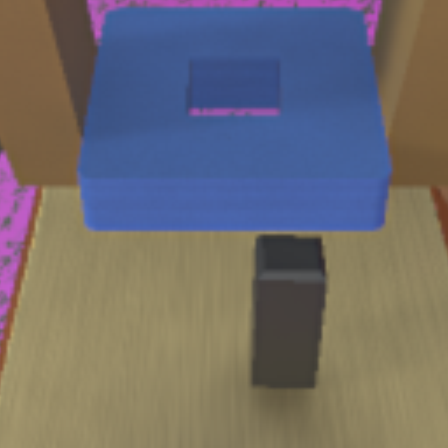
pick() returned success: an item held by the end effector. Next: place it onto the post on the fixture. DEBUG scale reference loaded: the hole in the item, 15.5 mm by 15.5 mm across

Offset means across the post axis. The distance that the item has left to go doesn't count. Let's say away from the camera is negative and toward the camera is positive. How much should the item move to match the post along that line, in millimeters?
-4.3 mm
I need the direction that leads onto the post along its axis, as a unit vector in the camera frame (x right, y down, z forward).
[-0.03, 0.81, 0.58]
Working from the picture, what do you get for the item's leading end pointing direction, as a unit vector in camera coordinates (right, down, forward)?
[0.00, 0.75, 0.66]
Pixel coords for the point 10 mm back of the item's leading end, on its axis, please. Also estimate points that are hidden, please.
(234, 90)
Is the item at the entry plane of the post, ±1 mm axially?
No
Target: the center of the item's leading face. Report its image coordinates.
(234, 136)
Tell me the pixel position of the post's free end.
(291, 252)
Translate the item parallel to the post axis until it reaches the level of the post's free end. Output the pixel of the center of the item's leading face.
(229, 263)
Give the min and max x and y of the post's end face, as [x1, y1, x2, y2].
[262, 234, 320, 271]
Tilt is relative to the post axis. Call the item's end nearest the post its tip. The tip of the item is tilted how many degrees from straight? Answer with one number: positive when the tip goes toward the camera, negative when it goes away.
-6°
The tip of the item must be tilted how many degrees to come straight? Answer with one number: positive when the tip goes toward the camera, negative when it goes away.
+6°
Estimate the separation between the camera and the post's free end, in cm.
20.2 cm
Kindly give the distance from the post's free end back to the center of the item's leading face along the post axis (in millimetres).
29.1 mm
